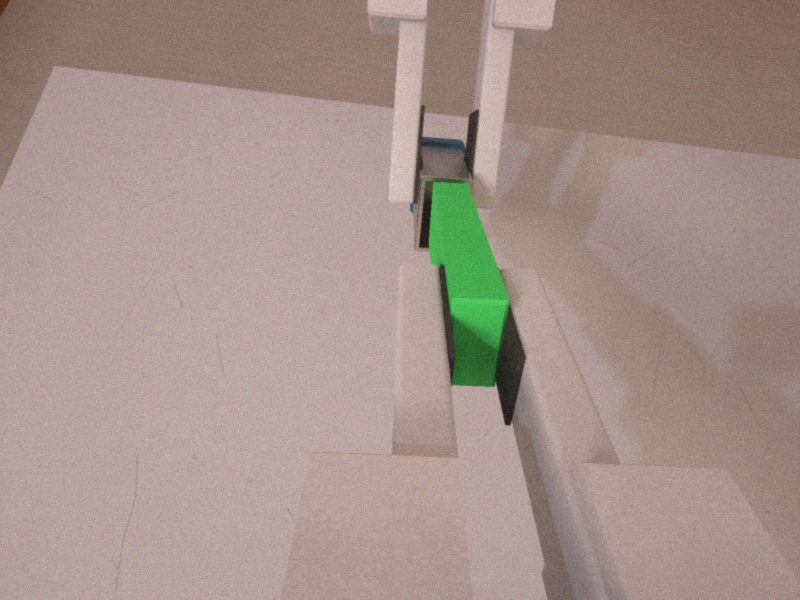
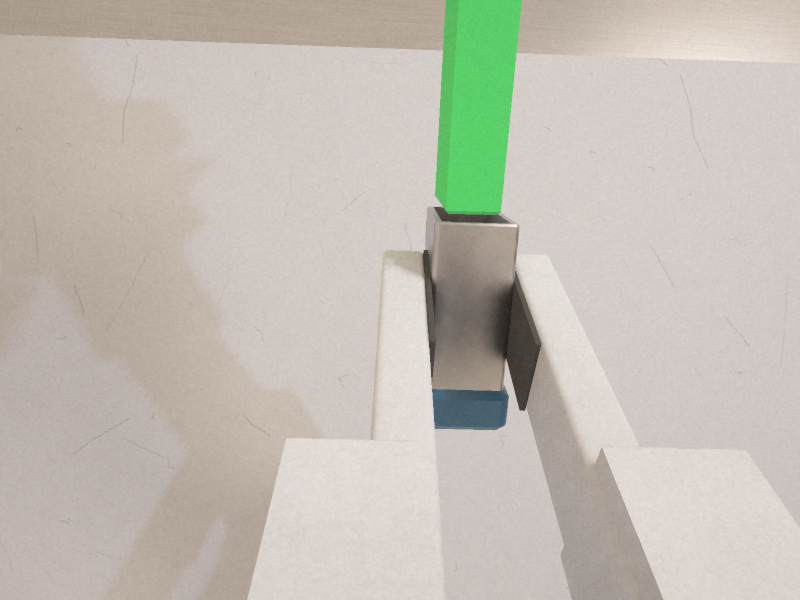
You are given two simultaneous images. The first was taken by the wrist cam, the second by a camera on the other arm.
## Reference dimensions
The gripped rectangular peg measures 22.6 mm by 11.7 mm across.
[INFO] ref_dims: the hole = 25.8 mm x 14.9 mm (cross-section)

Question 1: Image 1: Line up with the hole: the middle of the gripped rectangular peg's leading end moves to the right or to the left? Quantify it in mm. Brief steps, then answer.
Tip at (447, 213), hole at (442, 216)
Gap along the axis ≈ 2.1 mm
Pushed straight in, it lands at (447, 211)
Its miss has a component of 5.3 px to the right
Scale that way ≈ 2.8 px/mm
Offset = 5.3 / 2.8 = 1.9 mm
Answer: 1.9 mm left
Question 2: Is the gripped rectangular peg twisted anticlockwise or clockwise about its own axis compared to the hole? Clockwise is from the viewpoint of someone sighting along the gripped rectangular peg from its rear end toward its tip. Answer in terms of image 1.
Anticlockwise
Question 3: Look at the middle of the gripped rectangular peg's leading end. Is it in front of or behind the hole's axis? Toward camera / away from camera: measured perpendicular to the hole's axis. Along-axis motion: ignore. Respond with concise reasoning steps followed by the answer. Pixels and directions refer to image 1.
Image 1: tip at (447, 213), hole at (442, 216)
Image 2: tip at (464, 206), hole at (468, 214)
Let g be the gap along the axis, d the offset away from image 1's camera, and s the offset to the right in image 1
s ≈ 1.9 mm
In image 1 it looks -0.9 mm out along the axis: 0.39 g + 0.92 d - 0.01 s = -0.9
In image 2 it looks 1.8 mm out along the axis: 0.99 g + 0.12 d - 0.05 s = 1.8
Solving: g = 2.1 mm, d = -1.9 mm
Answer: In front
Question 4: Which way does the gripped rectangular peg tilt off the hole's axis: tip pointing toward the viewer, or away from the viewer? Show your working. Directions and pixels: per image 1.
Tip at (447, 213)
50 mm back along its center line: (460, 277)
If it were straight, that would be at (459, 283)
The difference has a component of 6.2 px toward the viewer
At about 3.19 px/mm, that's 6.2 / 3.19 = 1.9 mm
Its rear end leans asin(1.9 / 50) = 2° that way, so its tip points away from the viewer
Answer: Away
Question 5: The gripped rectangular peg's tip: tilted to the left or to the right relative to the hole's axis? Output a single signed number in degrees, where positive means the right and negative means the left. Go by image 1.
-1
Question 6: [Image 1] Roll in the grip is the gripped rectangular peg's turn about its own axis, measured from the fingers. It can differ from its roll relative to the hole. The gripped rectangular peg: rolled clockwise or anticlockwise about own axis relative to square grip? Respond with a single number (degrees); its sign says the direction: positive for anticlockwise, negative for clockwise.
0
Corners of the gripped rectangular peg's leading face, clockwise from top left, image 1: (435, 183), (464, 185), (458, 241), (430, 240)
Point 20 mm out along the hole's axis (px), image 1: (446, 240)
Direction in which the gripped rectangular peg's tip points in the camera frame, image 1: [0.01, -0.49, 0.87]
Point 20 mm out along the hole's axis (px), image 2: (475, 125)
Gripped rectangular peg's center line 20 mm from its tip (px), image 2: (471, 114)
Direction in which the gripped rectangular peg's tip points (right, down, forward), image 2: [-0.03, 0.94, 0.33]
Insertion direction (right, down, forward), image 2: [-0.03, 0.96, 0.29]
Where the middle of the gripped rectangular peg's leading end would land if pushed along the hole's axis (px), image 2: (464, 215)
